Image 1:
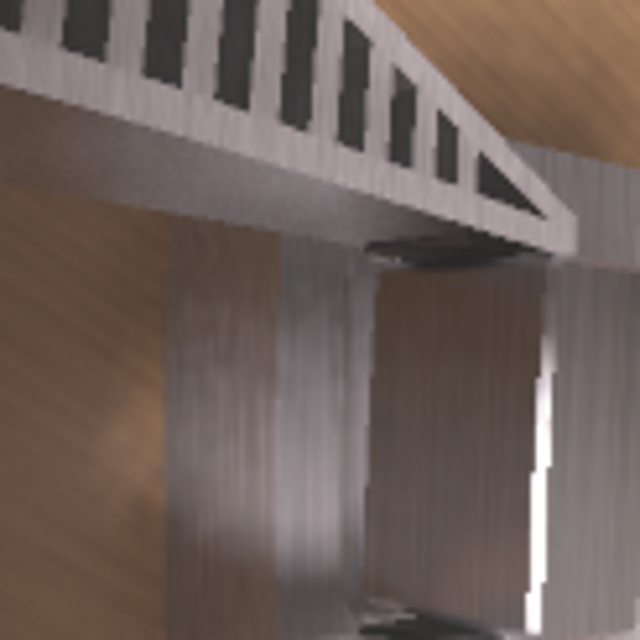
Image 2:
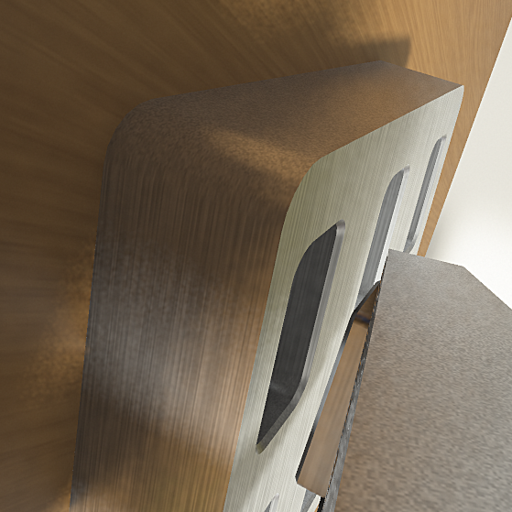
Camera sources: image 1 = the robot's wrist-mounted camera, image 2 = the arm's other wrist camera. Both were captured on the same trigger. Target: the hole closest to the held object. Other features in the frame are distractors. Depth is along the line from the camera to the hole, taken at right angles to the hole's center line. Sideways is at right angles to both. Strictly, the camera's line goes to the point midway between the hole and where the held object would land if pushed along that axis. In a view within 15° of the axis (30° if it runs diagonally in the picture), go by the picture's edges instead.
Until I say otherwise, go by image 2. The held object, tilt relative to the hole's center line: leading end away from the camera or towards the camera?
Towards
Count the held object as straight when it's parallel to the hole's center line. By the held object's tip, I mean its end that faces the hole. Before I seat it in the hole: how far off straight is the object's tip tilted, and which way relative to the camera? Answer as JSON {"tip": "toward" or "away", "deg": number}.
{"tip": "toward", "deg": 2}
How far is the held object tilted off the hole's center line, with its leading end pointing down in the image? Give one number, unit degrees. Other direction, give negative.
-3
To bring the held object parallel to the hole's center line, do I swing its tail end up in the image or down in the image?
Up
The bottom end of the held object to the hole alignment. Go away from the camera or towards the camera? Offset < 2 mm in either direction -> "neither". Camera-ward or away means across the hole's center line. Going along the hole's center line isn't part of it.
Away
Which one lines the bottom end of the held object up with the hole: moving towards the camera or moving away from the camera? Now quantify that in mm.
Away, 6 mm
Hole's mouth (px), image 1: [419, 437]
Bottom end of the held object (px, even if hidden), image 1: [417, 435]
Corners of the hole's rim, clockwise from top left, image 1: [353, 253], [487, 271], [484, 607], [350, 620]
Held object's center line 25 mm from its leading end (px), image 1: [585, 451]
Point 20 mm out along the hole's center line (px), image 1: [537, 435]
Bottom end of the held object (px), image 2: [336, 379]
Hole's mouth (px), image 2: [302, 335]
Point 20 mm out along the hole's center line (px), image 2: [408, 379]
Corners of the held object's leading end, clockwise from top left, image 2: [377, 279], [323, 431], [293, 479], [351, 314]
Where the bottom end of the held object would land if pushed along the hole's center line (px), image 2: [282, 357]
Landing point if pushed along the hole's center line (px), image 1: [366, 436]
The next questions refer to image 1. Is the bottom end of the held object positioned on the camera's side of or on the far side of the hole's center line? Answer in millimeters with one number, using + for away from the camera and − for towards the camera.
-7
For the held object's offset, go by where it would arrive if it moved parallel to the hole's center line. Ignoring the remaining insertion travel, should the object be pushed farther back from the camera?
Yes.
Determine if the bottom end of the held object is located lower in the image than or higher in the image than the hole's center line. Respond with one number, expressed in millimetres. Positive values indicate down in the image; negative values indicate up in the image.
0
